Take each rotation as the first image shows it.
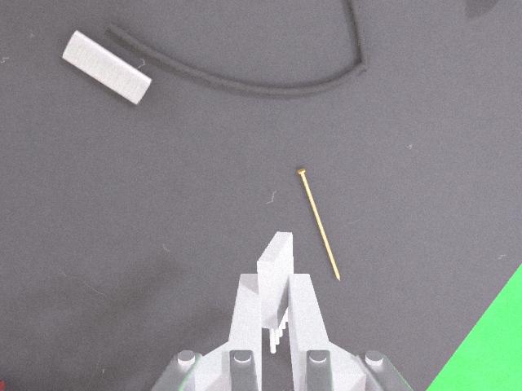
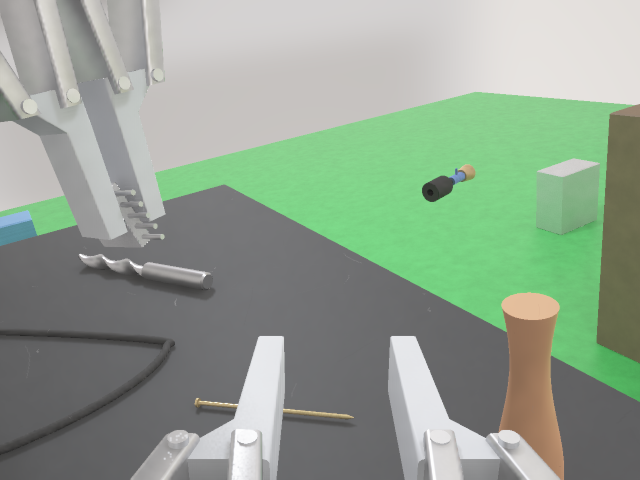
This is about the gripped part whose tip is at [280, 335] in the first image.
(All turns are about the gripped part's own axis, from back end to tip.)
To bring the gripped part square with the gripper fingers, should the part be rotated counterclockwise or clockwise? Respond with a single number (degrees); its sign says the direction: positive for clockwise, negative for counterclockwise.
-16
